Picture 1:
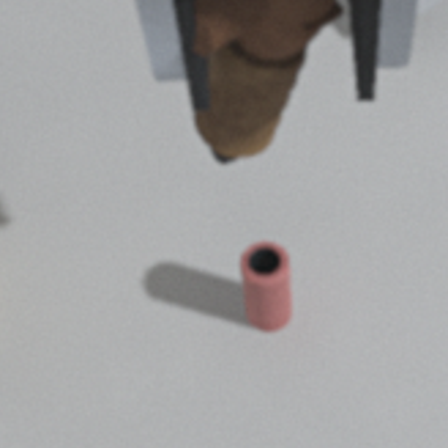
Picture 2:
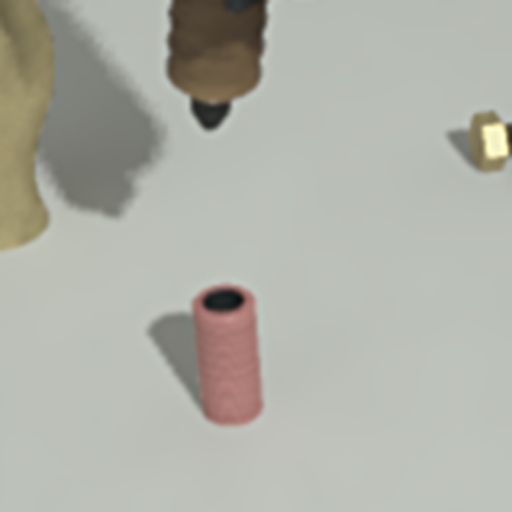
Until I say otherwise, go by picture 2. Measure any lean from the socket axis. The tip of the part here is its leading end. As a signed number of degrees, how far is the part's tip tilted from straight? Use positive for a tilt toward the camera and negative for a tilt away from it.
-15°

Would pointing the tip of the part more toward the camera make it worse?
No

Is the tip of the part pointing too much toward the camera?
No

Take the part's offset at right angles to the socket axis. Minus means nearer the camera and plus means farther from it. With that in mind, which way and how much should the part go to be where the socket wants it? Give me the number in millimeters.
-8 mm

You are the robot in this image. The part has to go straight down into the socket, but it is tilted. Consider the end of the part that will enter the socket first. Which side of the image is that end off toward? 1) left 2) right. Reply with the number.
1

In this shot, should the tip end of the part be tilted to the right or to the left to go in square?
It should be tilted to the right.
